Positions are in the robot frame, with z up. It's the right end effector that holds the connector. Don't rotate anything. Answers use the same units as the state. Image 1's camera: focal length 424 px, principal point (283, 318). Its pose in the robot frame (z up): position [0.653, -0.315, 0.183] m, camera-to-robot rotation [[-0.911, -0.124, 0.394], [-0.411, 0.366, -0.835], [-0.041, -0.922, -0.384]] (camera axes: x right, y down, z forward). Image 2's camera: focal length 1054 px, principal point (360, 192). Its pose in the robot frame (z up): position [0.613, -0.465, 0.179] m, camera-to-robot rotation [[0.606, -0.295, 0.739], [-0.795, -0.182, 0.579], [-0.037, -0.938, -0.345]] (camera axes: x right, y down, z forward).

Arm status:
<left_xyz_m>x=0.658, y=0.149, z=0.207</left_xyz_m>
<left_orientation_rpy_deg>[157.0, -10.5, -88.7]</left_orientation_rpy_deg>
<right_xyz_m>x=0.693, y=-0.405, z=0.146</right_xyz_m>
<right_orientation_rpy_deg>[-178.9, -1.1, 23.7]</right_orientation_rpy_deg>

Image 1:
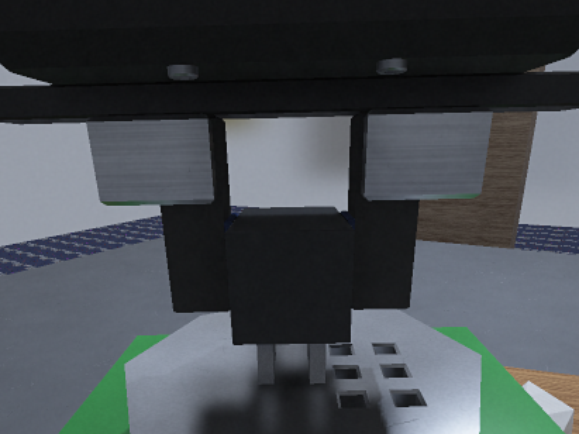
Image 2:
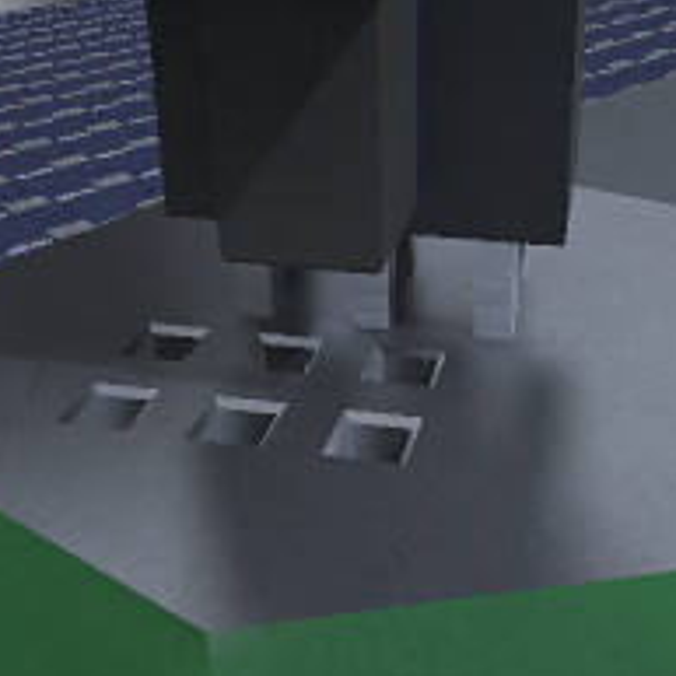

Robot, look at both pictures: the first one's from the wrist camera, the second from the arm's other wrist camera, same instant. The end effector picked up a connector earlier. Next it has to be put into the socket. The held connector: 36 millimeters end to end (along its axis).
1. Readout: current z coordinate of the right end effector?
0.146 m
